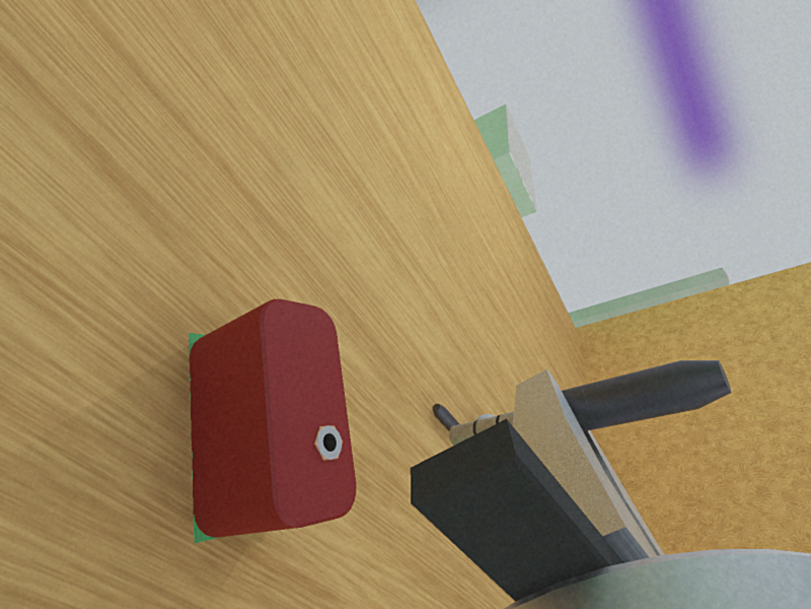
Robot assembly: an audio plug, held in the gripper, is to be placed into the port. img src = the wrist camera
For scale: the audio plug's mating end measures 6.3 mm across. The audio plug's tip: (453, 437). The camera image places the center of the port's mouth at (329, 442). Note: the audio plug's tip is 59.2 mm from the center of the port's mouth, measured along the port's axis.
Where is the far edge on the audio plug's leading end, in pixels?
(457, 436)

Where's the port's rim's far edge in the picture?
(336, 441)

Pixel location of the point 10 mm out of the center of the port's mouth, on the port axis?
(348, 437)

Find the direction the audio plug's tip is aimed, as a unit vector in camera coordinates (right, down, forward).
[-0.76, 0.33, 0.55]

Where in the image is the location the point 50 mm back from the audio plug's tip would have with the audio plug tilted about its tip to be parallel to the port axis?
(625, 399)

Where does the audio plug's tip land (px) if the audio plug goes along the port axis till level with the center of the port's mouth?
(318, 466)

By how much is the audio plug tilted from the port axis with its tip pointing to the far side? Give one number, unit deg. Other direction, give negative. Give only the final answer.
1

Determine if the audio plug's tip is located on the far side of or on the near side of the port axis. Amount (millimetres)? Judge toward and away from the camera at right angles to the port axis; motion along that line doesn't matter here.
near side, 7.5 mm
